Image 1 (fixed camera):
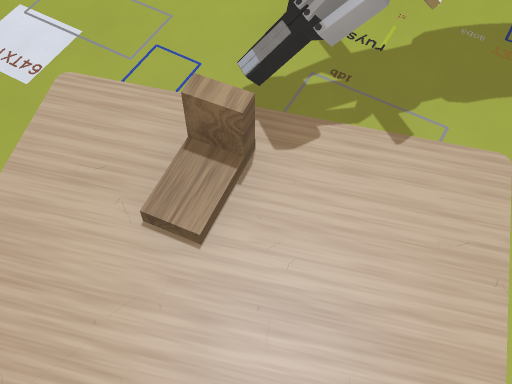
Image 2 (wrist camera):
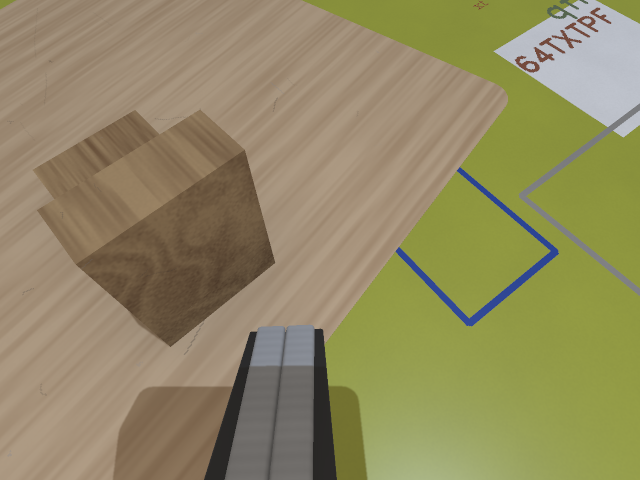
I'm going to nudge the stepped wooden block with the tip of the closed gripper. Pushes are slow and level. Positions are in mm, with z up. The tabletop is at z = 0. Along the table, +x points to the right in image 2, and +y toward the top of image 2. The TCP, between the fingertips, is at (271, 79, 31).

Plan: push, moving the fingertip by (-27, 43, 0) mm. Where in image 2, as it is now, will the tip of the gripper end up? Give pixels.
(199, 207)

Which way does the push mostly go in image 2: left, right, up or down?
up

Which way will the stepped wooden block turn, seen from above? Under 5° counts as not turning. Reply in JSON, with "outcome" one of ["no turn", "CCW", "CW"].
{"outcome": "CCW"}
